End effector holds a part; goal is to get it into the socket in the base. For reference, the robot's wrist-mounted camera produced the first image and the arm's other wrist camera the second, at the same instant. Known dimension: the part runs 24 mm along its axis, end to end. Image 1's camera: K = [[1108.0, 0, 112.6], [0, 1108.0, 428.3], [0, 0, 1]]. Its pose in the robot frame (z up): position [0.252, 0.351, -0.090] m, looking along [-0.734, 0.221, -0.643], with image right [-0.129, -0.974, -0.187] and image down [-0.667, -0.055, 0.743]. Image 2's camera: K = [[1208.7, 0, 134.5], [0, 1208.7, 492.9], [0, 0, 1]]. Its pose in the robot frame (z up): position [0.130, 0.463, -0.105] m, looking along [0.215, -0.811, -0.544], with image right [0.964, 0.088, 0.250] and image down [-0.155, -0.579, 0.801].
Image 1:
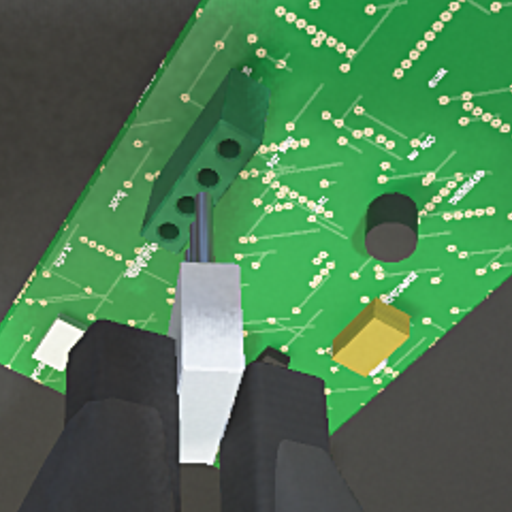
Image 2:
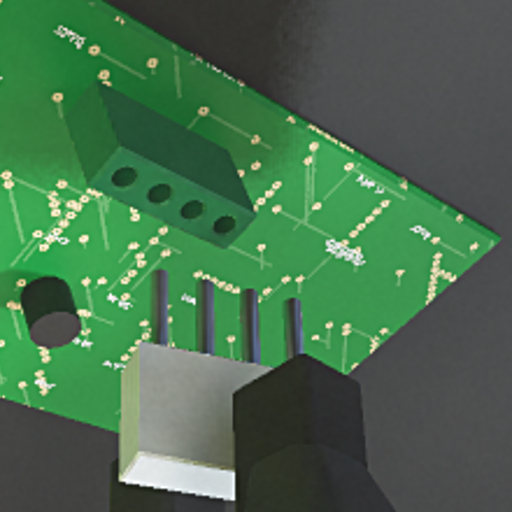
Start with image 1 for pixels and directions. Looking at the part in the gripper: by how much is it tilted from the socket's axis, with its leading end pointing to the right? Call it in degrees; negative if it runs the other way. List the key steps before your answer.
Leading end at (195, 239)
20 mm back along its center line: (199, 389)
If it were straight, that would be at (168, 360)
The difference has a component of 36.8 px to the right
At about 9.4 px/mm, that's 36.8 / 9.4 = 3.9 mm
Its back end leans asin(3.9 / 20) = 11° that way, so its leading end points to the left
Answer: -11
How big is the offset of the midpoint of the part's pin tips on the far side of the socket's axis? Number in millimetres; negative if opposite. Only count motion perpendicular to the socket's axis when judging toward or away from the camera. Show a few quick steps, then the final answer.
Image 1: leading end at (195, 239), socket at (197, 193)
Image 2: leading end at (226, 289), socket at (176, 203)
Let g be the gap along the axis, d the offset away from image 1's camera, and s the offset to the right in image 1
s ≈ 1.0 mm
In image 1 it looks 5.2 mm out along the axis: 0.61 g + 0.79 d = 5.2
In image 2 it looks 10.3 mm out along the axis: 0.71 g - 0.43 d + 0.56 s = 10.3
Solving: g = 12.1 mm, d = -2.7 mm
Answer: -2.7
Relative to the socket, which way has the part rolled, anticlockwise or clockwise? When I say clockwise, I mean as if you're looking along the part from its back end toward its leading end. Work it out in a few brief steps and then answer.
Across its leading end, its midline runs from (186, 239) to (203, 240)
Matched to the socket, that would run from (187, 237) to (202, 242)
So it's rolled about 22° anticlockwise
Answer: anticlockwise
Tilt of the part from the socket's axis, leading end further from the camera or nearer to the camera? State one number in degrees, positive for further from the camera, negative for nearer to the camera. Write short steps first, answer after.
If it were straight, the part would be seen about 40° from end-on
It's seen about 53° from end-on
Its back end leans 53 - 40 = 13° further from the camera, so its leading end points nearer to the camera
Answer: -13
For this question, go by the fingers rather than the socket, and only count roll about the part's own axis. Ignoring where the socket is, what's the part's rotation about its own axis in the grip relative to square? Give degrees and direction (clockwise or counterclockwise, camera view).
22° counterclockwise
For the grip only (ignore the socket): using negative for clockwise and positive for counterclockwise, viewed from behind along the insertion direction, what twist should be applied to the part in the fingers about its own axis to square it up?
-22°
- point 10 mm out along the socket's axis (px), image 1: (185, 243)
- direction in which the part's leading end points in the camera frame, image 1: [0.01, -0.89, 0.46]
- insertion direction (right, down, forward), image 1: [0.19, -0.74, 0.64]
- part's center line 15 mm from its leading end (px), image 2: (230, 409)
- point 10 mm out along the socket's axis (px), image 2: (202, 266)
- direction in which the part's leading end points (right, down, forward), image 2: [0.01, -0.89, 0.46]
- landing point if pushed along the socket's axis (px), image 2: (195, 212)
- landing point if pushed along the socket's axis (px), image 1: (209, 177)
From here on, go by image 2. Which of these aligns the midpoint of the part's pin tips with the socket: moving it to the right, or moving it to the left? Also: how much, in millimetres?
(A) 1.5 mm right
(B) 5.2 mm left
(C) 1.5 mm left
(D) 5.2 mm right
C
